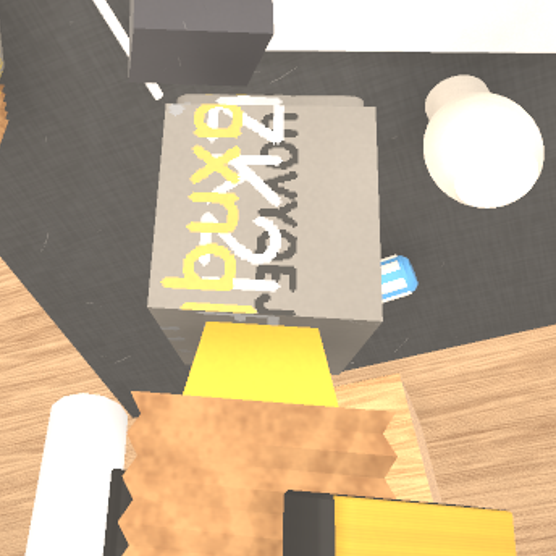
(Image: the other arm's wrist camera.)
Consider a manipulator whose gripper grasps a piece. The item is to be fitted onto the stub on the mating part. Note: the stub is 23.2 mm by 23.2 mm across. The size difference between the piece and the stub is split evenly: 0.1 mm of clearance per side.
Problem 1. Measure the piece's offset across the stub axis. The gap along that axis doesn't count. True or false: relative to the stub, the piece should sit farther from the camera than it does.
False

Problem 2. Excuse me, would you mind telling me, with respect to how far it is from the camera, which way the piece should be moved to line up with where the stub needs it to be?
Nearer the camera

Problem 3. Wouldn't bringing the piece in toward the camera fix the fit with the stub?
Yes

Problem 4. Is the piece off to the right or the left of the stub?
It's off to the right.

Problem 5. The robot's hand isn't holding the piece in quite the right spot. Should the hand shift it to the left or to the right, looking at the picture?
It should shift it to the left.

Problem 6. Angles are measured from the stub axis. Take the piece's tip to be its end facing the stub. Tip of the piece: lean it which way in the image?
Left

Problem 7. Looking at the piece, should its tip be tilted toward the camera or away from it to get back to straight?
toward

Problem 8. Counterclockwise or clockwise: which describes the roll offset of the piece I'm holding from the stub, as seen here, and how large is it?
Counterclockwise, 12°.

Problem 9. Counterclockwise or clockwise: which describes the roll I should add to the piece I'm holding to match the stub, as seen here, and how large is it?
Clockwise, 12°.

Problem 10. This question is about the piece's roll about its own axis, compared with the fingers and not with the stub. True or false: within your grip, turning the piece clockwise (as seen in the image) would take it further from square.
False

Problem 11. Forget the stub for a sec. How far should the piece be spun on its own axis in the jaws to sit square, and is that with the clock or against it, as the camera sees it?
28 degrees with the clock

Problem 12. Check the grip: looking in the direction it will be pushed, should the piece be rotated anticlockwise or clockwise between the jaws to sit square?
It should be rotated clockwise between the jaws.
